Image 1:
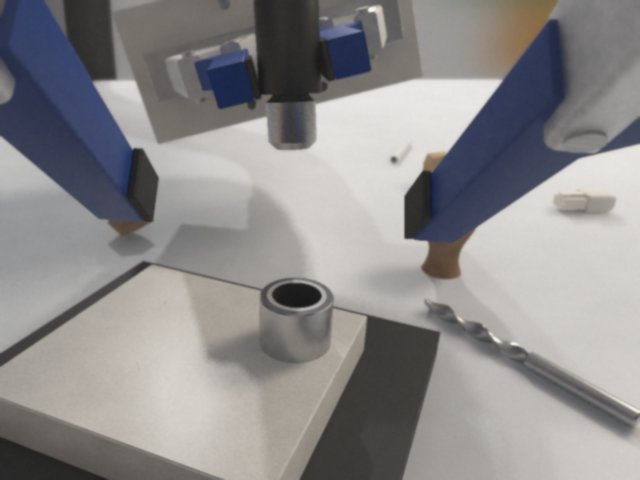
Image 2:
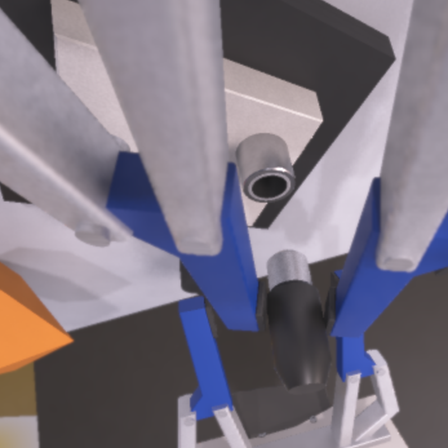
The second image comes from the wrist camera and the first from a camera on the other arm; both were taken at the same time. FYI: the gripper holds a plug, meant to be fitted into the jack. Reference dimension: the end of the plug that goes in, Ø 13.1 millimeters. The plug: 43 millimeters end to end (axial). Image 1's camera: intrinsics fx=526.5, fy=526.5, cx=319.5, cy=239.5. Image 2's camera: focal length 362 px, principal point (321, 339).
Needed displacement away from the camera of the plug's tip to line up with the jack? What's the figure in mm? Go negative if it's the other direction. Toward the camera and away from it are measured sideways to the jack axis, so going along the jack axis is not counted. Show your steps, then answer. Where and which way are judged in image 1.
Image 1: leading end at (293, 148), jack at (296, 294)
Image 2: leading end at (286, 258), jack at (269, 187)
Let g be the gap along the axis, d the offset away from image 1's camera, and s the offset to the right in image 1
s ≈ -2.4 mm
In image 1 it looks 38.8 mm out along the axis: 0.86 g + 0.51 d = 38.8
In image 2 it looks 21.2 mm out along the axis: 0.82 g - 0.57 d + 0.1 s = 21.2
Solving: g = 36.4 mm, d = 14.7 mm
Answer: -14.7

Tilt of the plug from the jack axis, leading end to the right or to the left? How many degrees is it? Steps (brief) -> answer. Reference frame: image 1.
Leading end at (293, 148)
30 mm back along its center line: (287, 27)
If it were straight, that would be at (296, 27)
The difference has a component of 9.6 px to the left
At about 4.06 px/mm, that's 9.6 / 4.06 = 2.4 mm
Its back end leans asin(2.4 / 30) = 5° that way, so its leading end points to the right
Answer: 5° right

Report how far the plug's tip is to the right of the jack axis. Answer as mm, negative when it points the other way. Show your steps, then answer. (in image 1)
Leading end at (293, 148), jack at (296, 294)
Gap along the axis ≈ 36.5 mm
Pushed straight in, it lands at (289, 269)
Its miss has a component of 8.4 px to the left
Scale that way ≈ 3.53 px/mm
Offset = 8.4 / 3.53 = 2.4 mm
Answer: -2.4

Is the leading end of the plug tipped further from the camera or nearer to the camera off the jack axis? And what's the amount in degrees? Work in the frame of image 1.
9° nearer
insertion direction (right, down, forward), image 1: [-0.05, 0.91, 0.42]
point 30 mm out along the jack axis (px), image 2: (285, 259)
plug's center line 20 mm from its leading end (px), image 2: (295, 314)
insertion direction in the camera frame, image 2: [-0.22, -0.95, 0.20]
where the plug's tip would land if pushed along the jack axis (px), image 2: (264, 160)

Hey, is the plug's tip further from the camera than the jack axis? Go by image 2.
no

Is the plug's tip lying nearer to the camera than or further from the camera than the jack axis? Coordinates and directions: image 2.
nearer

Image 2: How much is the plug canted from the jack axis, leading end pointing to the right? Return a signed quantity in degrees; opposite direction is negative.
3

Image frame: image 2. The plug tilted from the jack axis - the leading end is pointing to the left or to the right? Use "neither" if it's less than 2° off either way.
right
